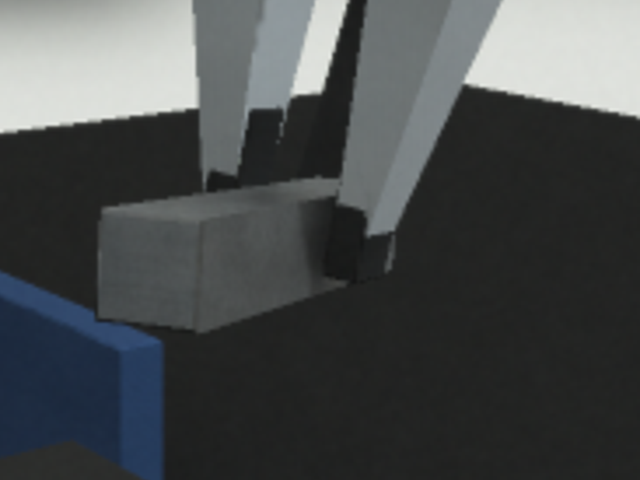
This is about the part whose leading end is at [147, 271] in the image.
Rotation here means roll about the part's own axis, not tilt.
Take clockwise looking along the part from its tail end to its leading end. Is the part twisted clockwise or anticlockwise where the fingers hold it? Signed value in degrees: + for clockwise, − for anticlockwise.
8.5
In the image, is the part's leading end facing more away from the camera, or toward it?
toward
